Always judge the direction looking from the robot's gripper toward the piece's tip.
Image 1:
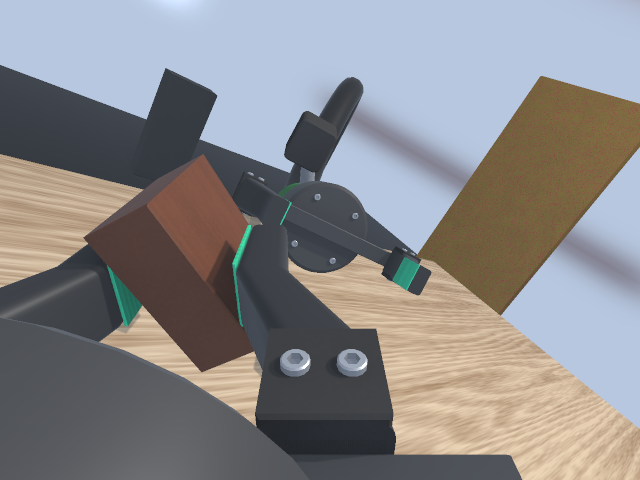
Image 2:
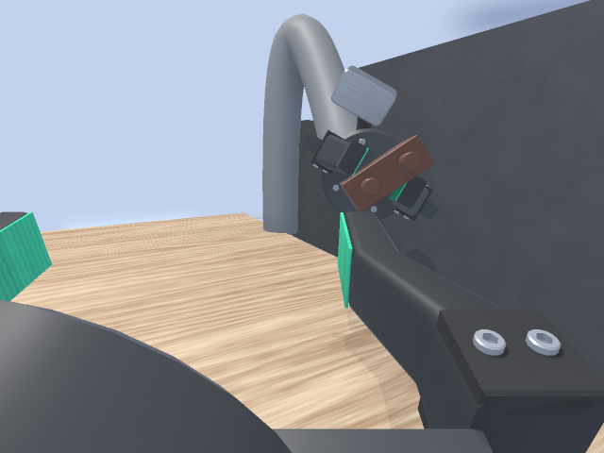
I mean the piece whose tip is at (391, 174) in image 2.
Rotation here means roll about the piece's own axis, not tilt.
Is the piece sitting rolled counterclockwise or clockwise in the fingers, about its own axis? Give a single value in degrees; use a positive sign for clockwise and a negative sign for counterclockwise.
-27

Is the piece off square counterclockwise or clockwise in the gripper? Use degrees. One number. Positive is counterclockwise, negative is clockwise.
27
